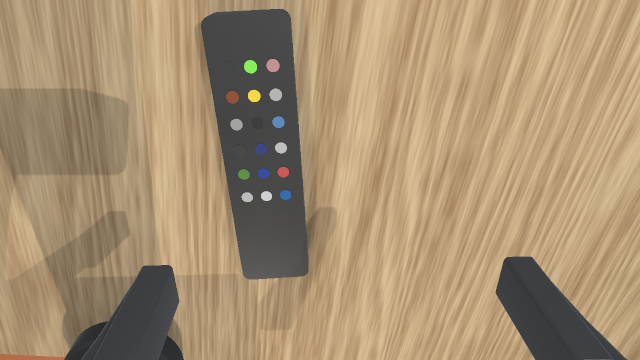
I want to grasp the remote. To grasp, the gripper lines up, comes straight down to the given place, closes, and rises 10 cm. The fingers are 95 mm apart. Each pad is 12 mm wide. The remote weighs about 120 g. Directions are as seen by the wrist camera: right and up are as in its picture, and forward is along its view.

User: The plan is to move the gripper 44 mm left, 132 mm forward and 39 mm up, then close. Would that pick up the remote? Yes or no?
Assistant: Yes

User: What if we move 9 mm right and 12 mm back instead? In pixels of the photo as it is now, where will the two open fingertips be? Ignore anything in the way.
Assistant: (195, 294) and (551, 285)

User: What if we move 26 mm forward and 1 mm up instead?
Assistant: (202, 262) and (467, 256)
